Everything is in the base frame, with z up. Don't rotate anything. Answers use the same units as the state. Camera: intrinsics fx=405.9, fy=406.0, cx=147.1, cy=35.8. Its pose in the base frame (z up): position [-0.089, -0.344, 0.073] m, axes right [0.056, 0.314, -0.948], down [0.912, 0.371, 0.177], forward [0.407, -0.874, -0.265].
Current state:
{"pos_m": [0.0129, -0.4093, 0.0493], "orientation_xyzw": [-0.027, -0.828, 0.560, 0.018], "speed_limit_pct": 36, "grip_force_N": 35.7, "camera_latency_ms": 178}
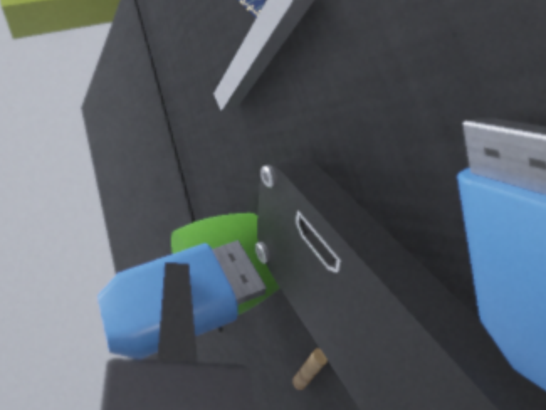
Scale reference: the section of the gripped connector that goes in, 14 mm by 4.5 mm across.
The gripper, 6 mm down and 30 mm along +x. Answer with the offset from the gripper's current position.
[0.0300, 0.0000, -0.0060]

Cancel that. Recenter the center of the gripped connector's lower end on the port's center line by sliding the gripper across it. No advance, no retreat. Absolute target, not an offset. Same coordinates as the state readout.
[0.0075, -0.4061, 0.0493]
